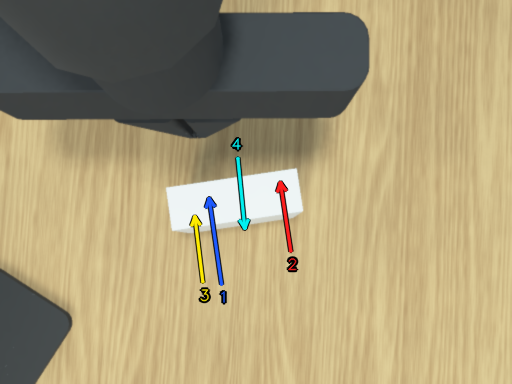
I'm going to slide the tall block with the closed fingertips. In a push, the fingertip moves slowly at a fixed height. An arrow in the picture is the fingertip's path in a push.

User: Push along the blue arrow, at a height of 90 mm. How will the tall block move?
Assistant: It starts to tip over.
